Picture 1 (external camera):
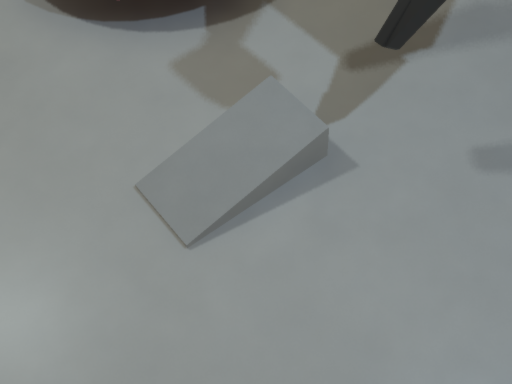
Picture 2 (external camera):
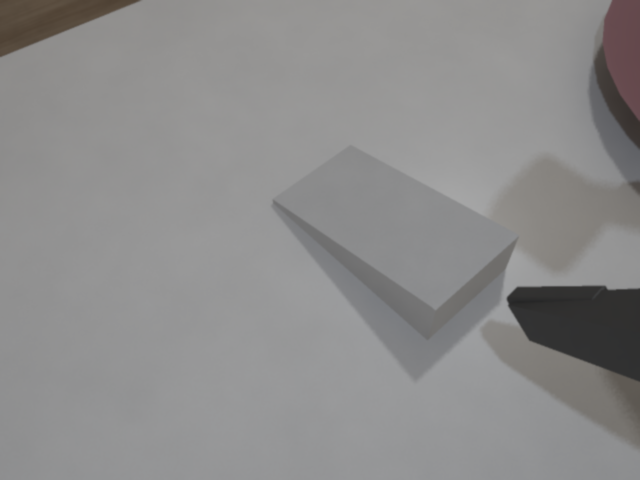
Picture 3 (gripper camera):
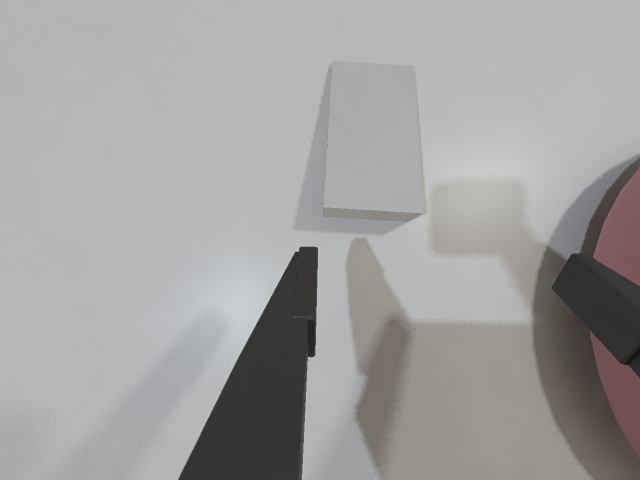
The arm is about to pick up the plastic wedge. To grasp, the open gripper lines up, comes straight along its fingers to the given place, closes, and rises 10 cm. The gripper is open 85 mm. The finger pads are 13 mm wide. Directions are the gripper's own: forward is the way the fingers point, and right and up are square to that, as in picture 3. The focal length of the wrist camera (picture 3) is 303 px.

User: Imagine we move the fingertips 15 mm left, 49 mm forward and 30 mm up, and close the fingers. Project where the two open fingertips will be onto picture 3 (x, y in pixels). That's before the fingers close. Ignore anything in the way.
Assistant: (286, 139) and (483, 144)

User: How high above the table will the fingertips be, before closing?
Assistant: 50 mm

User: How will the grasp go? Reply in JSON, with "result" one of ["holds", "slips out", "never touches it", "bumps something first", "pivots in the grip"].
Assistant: {"result": "never touches it"}
